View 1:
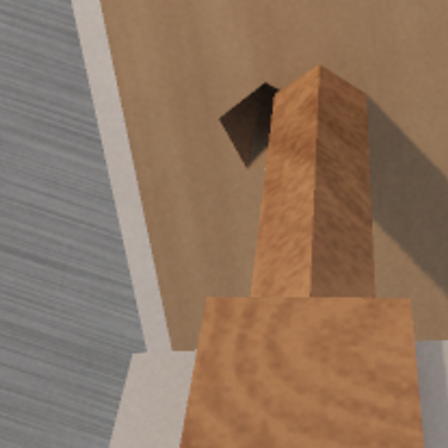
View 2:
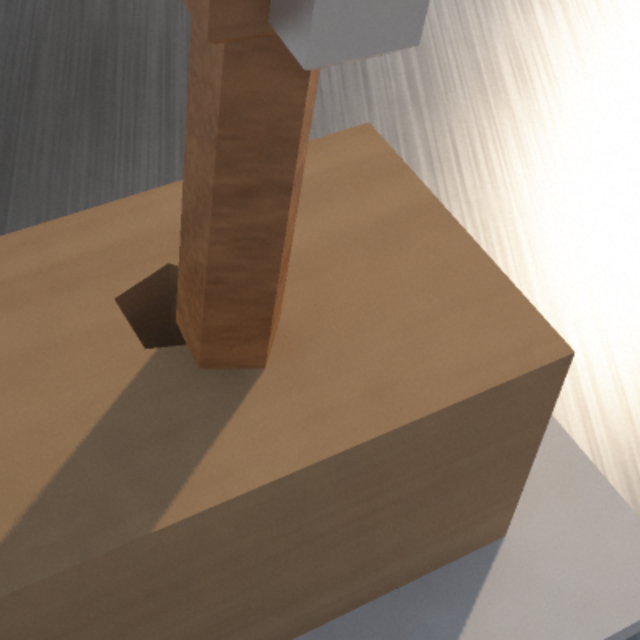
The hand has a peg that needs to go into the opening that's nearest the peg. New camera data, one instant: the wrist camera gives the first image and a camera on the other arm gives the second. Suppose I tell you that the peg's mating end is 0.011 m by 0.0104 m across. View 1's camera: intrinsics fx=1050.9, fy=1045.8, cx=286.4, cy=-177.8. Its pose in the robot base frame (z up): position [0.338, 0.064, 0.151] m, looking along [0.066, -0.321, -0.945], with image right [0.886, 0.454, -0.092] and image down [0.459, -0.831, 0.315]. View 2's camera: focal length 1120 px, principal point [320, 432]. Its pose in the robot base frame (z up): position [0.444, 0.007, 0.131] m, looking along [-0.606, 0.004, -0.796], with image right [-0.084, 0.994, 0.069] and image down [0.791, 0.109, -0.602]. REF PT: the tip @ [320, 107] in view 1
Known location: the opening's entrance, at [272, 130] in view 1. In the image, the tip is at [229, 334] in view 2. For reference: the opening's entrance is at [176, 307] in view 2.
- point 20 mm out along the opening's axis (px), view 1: [252, 243]
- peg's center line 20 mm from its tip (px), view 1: [317, 210]
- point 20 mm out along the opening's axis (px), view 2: [169, 158]
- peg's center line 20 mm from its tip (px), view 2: [244, 190]
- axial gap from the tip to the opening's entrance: 0.4 mm
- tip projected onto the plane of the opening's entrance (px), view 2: [229, 337]
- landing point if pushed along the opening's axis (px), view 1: [321, 105]

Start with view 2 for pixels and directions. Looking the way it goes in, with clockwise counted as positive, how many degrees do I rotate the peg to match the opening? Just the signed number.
-5

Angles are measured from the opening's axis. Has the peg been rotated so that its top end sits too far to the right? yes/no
yes

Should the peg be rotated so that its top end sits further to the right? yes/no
no

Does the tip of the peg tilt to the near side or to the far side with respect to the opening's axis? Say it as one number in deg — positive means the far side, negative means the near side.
1

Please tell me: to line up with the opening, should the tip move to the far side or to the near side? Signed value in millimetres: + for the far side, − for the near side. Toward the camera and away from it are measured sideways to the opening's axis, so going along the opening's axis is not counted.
4.4

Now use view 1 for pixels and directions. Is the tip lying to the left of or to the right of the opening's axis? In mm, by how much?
5.4 mm right

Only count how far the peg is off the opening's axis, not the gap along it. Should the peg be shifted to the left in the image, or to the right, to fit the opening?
It should be shifted to the left.
